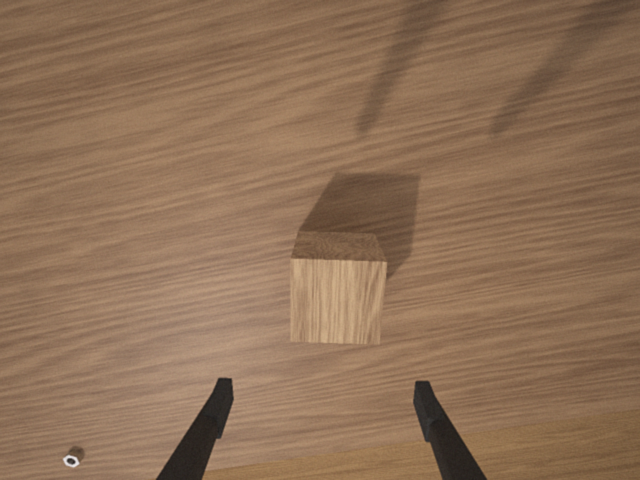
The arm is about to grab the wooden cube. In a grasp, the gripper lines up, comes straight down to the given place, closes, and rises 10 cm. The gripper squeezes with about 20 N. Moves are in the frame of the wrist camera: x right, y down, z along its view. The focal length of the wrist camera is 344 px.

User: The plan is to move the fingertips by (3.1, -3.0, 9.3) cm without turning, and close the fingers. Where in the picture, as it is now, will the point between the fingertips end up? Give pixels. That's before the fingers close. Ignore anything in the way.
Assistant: (368, 284)

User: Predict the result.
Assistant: A finger hits the wooden cube on the way in.
